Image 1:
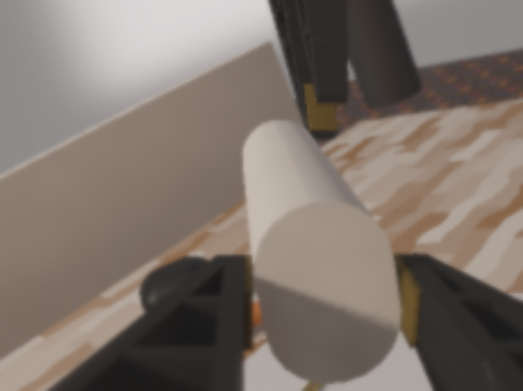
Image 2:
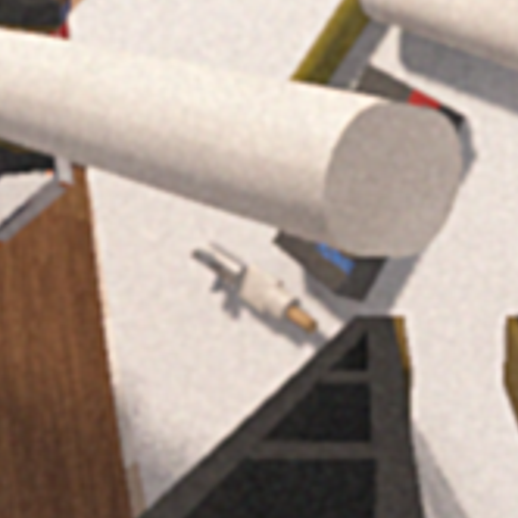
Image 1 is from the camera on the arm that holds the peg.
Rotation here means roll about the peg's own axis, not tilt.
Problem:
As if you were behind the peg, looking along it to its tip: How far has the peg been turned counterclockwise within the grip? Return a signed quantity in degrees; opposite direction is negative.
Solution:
11
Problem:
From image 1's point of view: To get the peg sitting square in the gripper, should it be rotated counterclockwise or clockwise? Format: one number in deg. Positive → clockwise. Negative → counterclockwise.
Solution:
11
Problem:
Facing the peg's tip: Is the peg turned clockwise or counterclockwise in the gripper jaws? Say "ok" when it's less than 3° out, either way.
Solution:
Clockwise
